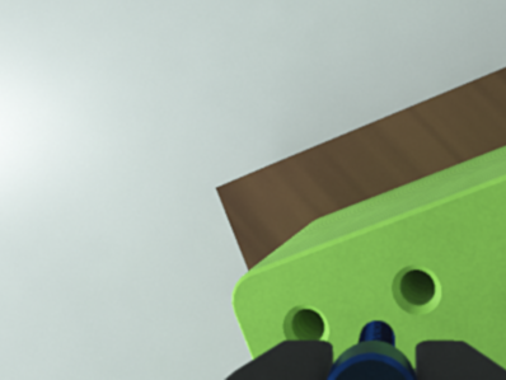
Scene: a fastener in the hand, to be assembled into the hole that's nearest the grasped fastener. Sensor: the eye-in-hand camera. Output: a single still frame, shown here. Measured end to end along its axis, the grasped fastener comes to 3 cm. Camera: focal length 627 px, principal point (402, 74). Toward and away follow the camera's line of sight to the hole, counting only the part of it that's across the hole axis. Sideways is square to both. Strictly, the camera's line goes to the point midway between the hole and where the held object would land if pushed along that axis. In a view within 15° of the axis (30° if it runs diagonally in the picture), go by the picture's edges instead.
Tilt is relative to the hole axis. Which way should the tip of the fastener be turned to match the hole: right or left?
Right
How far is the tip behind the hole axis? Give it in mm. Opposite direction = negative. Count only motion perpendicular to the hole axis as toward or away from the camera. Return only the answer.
4.9
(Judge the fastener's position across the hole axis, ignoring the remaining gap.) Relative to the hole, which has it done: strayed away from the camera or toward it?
away
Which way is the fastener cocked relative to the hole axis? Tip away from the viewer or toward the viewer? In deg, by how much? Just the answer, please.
Away, 15 deg
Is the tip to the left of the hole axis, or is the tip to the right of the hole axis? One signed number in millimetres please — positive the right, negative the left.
-2.1
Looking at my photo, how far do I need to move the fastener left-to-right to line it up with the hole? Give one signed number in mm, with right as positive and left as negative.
+2.1 mm
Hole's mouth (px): (416, 290)
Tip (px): (377, 338)
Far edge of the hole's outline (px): (408, 305)
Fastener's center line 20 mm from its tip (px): (373, 378)
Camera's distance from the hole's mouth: 11.9 cm
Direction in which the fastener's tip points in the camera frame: [-0.01, 0.16, 0.99]
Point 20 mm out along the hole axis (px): (392, 339)
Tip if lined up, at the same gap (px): (402, 319)
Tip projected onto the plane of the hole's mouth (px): (394, 306)
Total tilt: 16 deg
